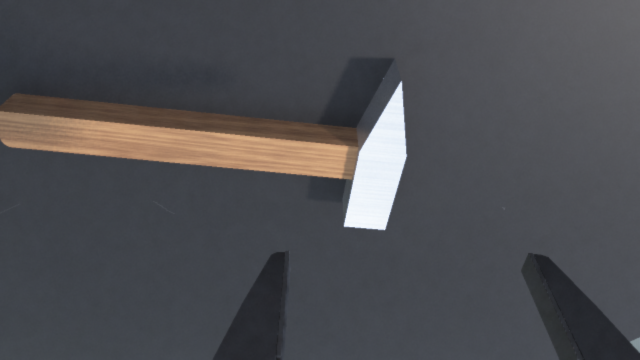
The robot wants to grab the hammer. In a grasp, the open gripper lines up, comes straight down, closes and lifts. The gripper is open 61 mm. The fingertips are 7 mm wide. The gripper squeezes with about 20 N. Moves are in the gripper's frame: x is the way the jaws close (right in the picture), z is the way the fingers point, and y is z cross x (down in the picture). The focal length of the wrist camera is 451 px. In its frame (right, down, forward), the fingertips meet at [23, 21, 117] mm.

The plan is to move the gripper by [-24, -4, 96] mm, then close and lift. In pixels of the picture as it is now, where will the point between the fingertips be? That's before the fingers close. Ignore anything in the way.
[318, 78]

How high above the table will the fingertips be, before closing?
7 mm

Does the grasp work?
No.
